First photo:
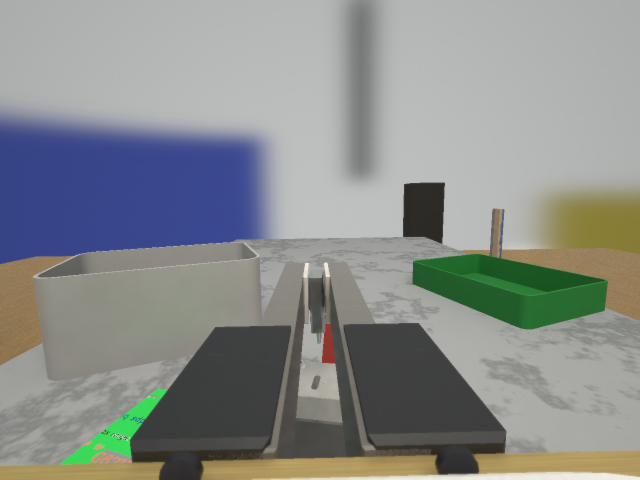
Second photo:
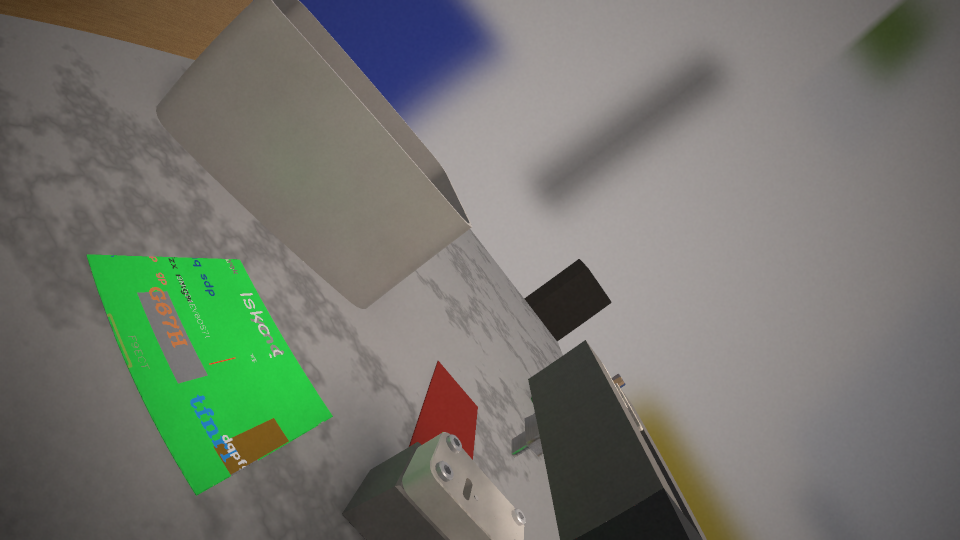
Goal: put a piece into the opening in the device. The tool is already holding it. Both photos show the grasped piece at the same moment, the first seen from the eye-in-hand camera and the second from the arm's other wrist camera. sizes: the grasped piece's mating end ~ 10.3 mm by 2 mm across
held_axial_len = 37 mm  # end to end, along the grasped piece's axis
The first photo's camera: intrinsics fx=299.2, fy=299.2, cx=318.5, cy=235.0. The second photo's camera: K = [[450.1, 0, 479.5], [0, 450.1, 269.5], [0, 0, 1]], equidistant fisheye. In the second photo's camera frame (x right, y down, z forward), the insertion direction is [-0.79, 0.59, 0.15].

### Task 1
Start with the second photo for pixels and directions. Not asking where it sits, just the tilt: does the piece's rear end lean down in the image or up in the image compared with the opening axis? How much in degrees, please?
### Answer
Up, 1°
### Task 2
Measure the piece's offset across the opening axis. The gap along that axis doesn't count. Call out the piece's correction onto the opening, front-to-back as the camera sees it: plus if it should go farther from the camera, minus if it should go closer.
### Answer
-10 mm
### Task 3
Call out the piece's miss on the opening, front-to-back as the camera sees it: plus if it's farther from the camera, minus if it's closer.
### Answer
+10 mm
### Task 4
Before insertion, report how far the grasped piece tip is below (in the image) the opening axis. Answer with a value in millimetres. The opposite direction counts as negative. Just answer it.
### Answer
-4
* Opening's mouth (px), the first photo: (315, 382)
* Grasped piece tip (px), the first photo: (319, 339)
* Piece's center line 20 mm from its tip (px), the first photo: (317, 304)
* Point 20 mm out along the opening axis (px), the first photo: (315, 345)
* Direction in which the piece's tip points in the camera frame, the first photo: [0.05, 0.99, 0.16]
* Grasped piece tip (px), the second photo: (513, 448)
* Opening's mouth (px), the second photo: (467, 488)
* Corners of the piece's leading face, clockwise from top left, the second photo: (511, 439), (514, 442), (514, 458), (511, 454)
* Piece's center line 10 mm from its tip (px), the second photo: (536, 433)
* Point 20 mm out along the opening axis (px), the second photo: (517, 461)
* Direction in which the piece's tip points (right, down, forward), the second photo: [-0.77, 0.61, 0.18]
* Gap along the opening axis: 18 mm
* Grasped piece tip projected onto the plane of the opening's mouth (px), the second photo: (472, 472)
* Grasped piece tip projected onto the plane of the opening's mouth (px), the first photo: (319, 369)
